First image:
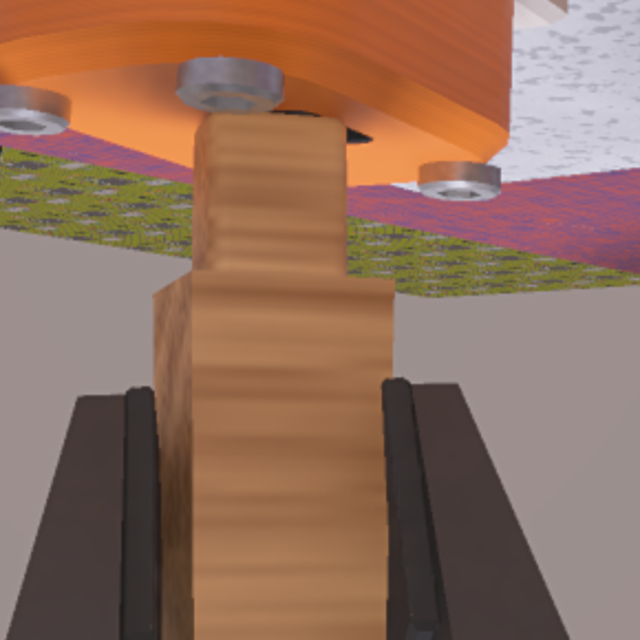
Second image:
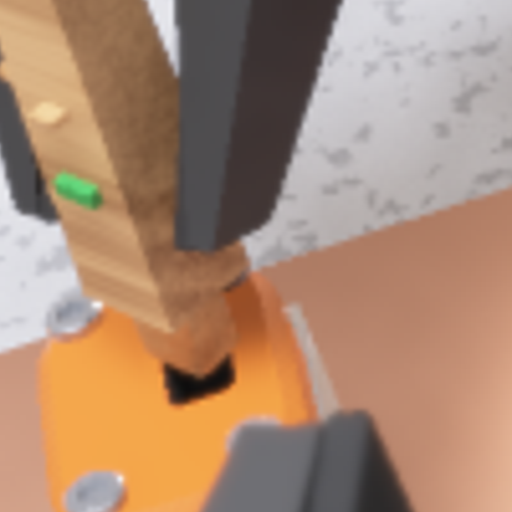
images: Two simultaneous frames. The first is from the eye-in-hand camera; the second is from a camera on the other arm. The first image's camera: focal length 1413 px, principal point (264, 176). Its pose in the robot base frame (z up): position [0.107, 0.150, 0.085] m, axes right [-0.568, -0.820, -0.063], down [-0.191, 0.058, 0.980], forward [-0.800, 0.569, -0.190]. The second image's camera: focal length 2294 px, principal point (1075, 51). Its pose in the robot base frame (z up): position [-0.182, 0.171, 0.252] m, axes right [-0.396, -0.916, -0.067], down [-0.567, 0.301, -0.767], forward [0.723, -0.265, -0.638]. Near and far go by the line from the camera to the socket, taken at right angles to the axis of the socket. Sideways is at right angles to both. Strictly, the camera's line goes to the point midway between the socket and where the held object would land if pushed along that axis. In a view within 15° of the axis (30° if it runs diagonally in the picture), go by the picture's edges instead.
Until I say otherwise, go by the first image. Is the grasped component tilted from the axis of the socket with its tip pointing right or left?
left
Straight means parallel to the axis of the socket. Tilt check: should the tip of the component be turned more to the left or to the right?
right
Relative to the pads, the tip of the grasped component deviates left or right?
right
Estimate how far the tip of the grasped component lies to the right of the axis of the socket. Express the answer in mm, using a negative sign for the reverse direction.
-1.9
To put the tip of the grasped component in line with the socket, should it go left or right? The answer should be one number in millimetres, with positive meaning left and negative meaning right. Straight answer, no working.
-1.9
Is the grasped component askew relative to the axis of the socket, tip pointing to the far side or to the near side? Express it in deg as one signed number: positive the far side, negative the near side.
1
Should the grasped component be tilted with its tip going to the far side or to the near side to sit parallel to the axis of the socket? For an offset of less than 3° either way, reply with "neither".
neither
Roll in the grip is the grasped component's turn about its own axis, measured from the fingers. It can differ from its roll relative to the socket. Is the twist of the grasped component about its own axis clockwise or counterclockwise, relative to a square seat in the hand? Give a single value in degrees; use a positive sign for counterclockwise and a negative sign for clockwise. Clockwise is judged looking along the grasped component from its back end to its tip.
-13
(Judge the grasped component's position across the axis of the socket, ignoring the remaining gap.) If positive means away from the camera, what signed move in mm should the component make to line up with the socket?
+2.7 mm
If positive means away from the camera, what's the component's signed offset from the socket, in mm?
-2.7 mm
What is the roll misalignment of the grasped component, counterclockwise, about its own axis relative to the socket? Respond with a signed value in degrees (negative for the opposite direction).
40
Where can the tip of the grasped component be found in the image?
(269, 125)
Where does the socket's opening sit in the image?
(297, 130)
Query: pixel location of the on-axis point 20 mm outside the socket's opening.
(279, 419)
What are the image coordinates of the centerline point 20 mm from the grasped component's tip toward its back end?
(267, 423)
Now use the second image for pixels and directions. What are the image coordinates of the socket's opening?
(197, 368)
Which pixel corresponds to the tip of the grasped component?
(192, 347)
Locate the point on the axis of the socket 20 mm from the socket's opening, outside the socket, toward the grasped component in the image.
(141, 244)
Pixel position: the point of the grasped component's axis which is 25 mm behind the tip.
(134, 188)
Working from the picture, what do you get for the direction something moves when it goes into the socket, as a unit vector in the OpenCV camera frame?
[0.07, 0.77, 0.64]
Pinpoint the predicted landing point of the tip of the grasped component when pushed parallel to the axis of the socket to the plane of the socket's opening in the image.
(193, 349)
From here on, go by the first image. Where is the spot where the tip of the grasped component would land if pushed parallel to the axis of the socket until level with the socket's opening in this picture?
(269, 119)
